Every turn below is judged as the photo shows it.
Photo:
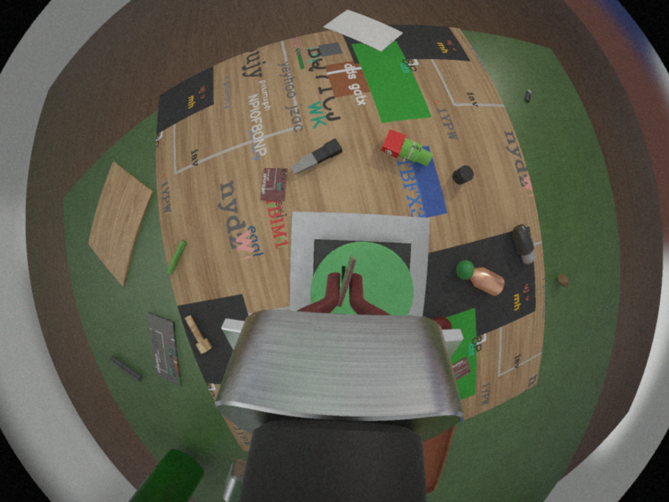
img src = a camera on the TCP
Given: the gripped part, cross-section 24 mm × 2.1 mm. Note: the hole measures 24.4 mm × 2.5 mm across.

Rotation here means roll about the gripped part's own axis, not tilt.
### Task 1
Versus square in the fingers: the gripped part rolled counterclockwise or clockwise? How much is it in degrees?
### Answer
clockwise, 15°

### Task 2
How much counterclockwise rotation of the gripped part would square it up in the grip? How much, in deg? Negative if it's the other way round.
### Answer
15
